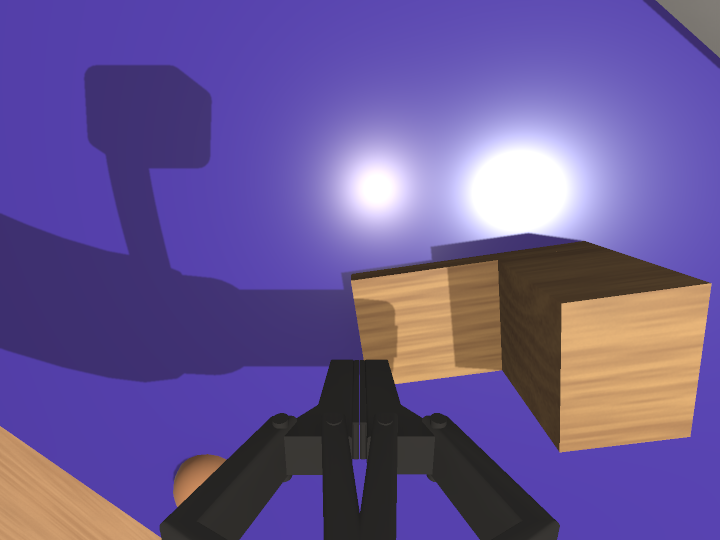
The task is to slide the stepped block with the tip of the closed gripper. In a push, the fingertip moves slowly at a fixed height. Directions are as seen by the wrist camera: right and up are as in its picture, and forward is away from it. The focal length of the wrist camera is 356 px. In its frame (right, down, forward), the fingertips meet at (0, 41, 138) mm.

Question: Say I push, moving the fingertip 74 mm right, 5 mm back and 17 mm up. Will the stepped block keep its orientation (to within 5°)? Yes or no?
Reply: Yes

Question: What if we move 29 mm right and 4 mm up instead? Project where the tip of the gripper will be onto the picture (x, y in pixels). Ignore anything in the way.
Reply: (434, 363)

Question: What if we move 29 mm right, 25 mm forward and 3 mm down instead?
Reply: (423, 364)

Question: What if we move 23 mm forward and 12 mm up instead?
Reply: (359, 332)

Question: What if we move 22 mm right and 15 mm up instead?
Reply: (414, 334)
